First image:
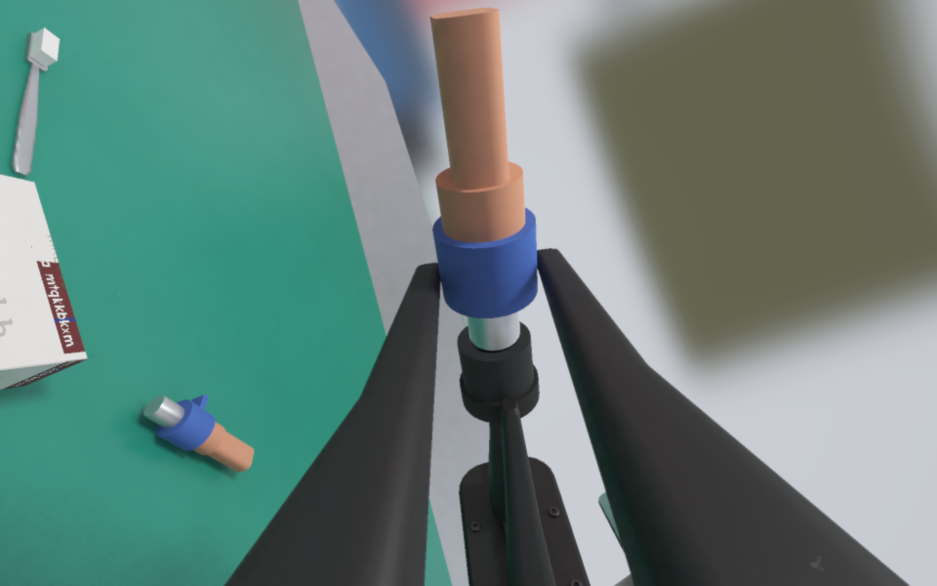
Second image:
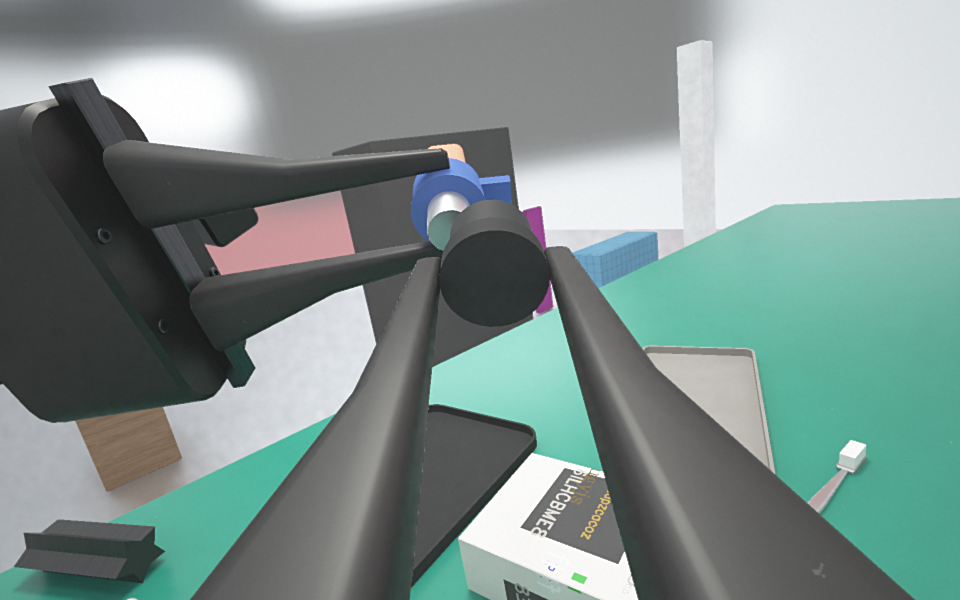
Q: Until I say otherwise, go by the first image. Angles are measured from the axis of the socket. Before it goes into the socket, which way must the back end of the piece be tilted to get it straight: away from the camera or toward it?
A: The back end must be tilted 4° away from the camera.
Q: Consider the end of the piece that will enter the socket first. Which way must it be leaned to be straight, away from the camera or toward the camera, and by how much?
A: Toward the camera, 4°
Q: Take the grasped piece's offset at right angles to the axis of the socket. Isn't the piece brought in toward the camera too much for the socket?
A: Yes
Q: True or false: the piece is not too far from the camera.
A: True
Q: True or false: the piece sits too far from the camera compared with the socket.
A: False
